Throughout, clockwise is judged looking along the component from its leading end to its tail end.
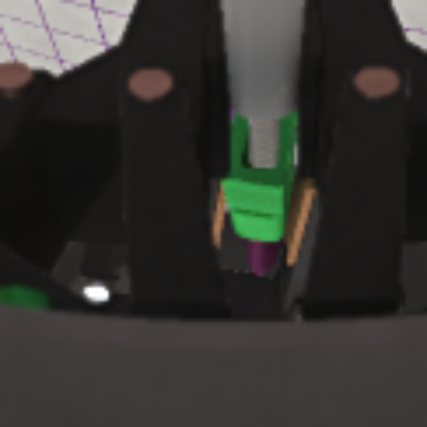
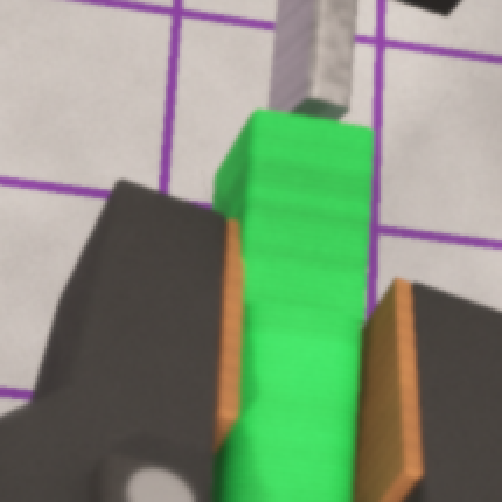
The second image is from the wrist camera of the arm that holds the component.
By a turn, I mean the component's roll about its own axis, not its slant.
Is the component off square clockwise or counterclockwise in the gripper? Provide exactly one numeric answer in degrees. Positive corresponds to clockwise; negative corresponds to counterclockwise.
+6

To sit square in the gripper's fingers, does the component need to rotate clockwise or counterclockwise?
counterclockwise
